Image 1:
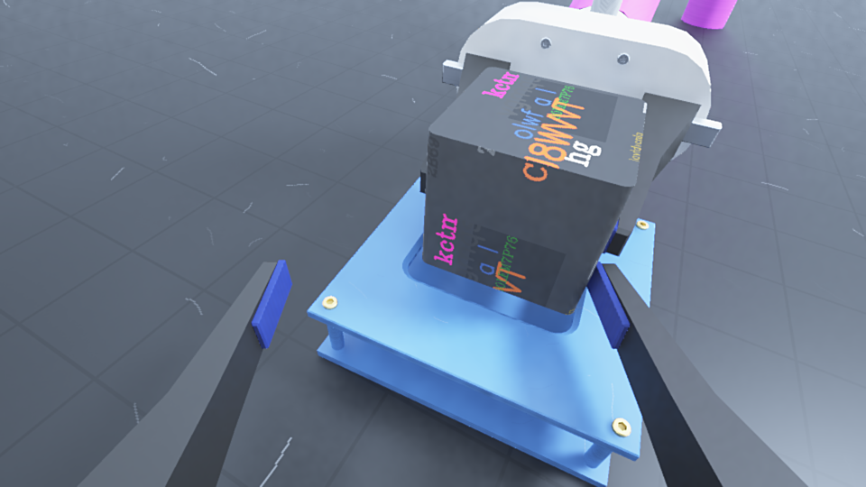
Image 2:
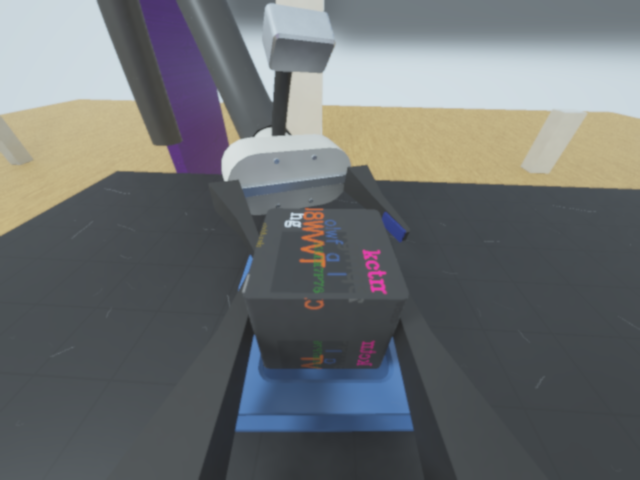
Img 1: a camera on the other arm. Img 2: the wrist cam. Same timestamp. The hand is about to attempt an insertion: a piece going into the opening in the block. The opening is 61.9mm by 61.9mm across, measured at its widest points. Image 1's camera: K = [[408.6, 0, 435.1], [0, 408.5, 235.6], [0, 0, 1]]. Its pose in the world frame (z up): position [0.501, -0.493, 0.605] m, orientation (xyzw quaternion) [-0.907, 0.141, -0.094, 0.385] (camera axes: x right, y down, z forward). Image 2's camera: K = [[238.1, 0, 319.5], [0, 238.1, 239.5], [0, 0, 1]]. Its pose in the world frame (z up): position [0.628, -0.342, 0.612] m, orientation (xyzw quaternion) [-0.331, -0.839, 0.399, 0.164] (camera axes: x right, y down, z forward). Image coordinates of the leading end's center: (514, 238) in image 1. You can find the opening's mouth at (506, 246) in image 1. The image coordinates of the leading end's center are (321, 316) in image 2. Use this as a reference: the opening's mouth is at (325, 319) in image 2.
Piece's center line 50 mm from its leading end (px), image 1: (545, 120)
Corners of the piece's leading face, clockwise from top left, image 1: (472, 181), (596, 218), (572, 317), (419, 260)
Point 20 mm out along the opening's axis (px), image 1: (516, 207)
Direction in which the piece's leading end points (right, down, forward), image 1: [-0.06, 0.73, 0.68]
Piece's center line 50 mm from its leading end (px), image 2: (324, 247)
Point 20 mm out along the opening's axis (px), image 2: (326, 297)
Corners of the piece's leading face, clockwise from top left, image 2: (277, 277), (364, 278), (382, 369), (261, 368)
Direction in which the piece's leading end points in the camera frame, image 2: [-0.02, 0.78, 0.63]
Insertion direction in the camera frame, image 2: [-0.01, 0.78, 0.63]
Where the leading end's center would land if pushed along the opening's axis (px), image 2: (321, 320)
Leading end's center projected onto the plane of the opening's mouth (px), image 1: (512, 246)
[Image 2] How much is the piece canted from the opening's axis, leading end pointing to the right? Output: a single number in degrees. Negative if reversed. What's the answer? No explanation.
0
